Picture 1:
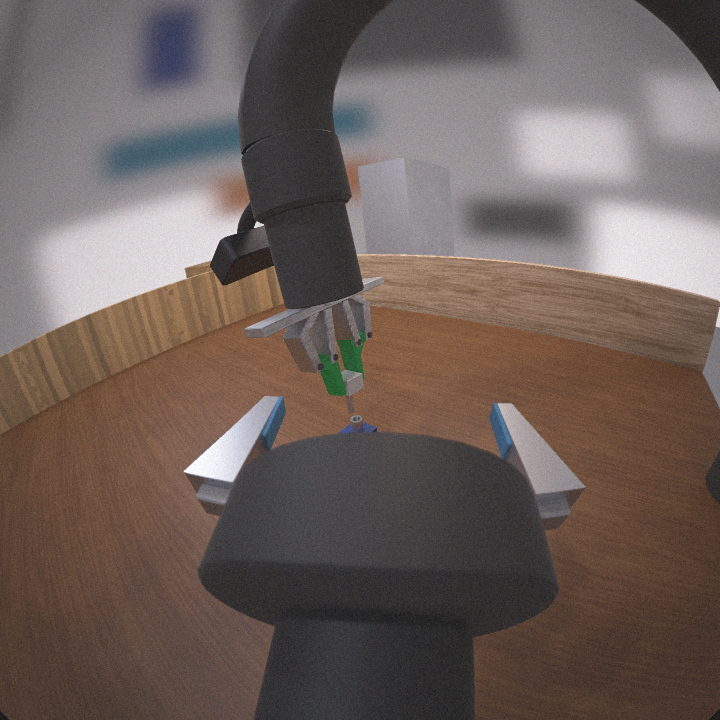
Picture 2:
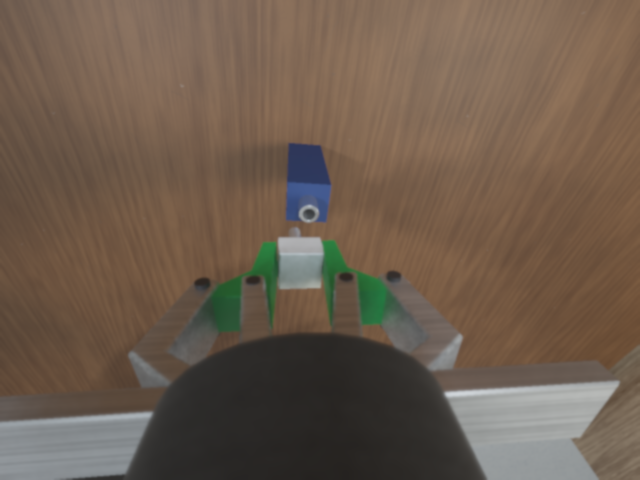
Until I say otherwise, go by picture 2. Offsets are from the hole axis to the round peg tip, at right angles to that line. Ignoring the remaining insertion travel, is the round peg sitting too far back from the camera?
Yes.
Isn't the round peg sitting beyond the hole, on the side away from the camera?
Yes
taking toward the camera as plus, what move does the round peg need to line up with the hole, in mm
+2.2 mm
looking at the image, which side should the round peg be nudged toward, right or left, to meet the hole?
right
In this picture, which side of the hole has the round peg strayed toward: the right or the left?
It has strayed toward the left.
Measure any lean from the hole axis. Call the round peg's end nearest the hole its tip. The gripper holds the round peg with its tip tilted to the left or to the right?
The tip is tilted to the left.
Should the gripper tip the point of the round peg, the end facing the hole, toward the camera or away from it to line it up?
Toward the camera
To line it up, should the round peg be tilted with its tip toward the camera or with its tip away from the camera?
Tilt it 4° with its tip toward the camera.
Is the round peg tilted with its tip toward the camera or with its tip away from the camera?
It's tilted 4° with its tip away from the camera.
